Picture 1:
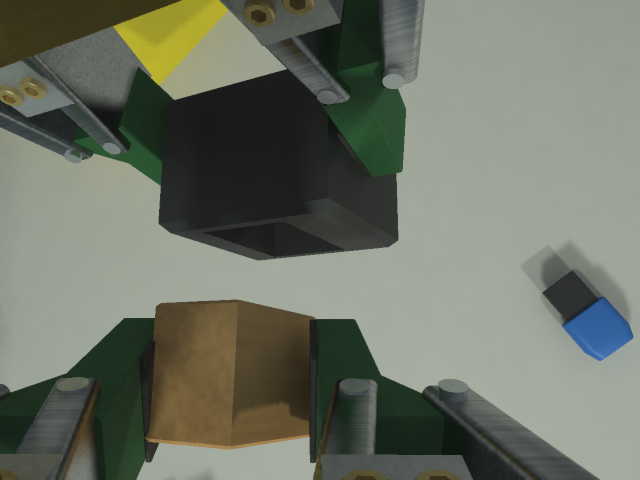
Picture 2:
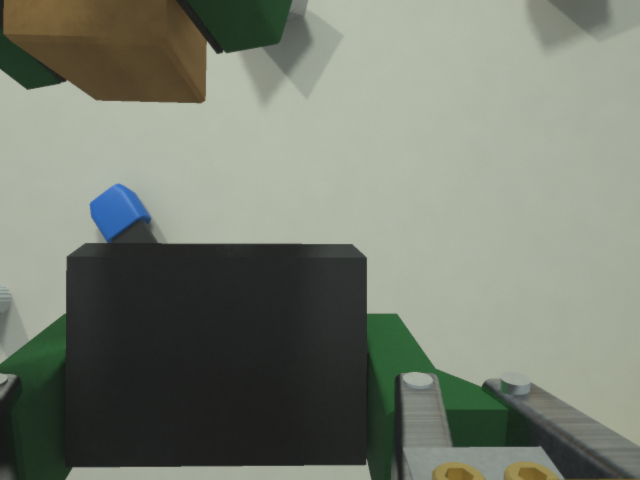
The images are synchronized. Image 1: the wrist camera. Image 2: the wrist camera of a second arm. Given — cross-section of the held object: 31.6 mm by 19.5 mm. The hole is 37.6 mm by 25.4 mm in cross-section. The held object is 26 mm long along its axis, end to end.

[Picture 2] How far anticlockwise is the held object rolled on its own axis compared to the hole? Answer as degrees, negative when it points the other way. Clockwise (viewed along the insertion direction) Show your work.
Across its leading end, its midline runs from (61, 76) to (184, 79)
Matched to the hole, that would run from (61, 76) to (184, 79)
So it's rolled about 0°
=> 0

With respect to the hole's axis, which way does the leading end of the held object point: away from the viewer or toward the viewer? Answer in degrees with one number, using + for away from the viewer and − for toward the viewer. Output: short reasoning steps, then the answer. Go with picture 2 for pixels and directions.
Leading end at (123, 77)
10 mm back along its center line: (124, 10)
If it were straight, that would be at (123, 10)
The difference has a component of 0.5 px toward the viewer
At about 2.81 px/mm, that's 0.5 / 2.81 = 0.2 mm
Its rear end leans asin(0.2 / 10) = 1° that way, so its leading end points away from the viewer
=> 1

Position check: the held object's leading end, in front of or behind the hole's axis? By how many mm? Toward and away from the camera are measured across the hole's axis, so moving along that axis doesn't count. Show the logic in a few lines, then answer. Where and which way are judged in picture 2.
Picture 2: leading end at (123, 77), hole at (243, 244)
Picture 1: leading end at (242, 310), hole at (278, 241)
Let g be the gap along the axis, d the offset away from picture 2's camera, and s the offset to the right in picture 2
s ≈ -20.9 mm
In picture 2 it looks 24.6 mm out along the axis: 1.0 g - 0.01 d = 24.6
In picture 1 it looks -7.3 mm across the axis (right is positive): 0.65 d - 0.76 s = -7.3
Solving: g = 24.2 mm, d = -35.7 mm
=> 35.7 mm in front

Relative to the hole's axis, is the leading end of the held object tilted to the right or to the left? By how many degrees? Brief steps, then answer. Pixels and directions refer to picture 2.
Leading end at (123, 77)
10 mm back along its center line: (124, 10)
If it were straight, that would be at (123, 10)
The difference has a component of 1.0 px to the right
At about 7.04 px/mm, that's 1.0 / 7.04 = 0.1 mm
Its rear end leans asin(0.1 / 10) = 1° that way, so its leading end points to the left
=> 1° left

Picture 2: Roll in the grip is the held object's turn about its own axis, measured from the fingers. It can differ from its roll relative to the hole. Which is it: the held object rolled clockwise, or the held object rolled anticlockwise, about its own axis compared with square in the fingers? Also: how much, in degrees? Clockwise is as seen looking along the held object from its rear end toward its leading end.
29° anticlockwise

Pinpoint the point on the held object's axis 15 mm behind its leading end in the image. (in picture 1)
(239, 382)

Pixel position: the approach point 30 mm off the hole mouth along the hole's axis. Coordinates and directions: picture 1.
(276, 346)

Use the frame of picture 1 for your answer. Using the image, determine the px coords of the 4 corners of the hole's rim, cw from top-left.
(202, 232), (283, 221), (345, 249), (274, 256)

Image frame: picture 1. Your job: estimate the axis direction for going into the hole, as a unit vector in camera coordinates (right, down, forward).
[0.00, -0.98, 0.22]

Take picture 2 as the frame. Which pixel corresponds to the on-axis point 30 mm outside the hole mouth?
(244, 105)

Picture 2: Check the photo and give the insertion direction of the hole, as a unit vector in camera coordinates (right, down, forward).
[0.00, 1.00, -0.01]

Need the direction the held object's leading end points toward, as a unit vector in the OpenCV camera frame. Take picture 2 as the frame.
[-0.02, 1.00, 0.01]

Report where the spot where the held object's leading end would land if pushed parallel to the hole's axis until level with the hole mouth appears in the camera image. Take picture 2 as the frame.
(122, 242)

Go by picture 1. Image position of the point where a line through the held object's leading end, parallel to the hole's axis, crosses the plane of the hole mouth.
(246, 200)

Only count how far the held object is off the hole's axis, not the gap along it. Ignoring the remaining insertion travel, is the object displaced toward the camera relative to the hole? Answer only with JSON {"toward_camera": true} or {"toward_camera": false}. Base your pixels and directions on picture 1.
{"toward_camera": true}

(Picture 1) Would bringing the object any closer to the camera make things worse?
Yes
